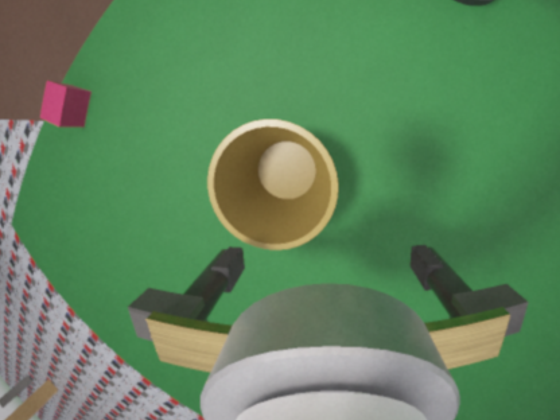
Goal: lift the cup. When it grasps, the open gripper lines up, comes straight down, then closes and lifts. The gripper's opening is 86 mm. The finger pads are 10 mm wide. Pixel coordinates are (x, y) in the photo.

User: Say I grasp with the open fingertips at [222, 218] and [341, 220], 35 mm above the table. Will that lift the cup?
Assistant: No
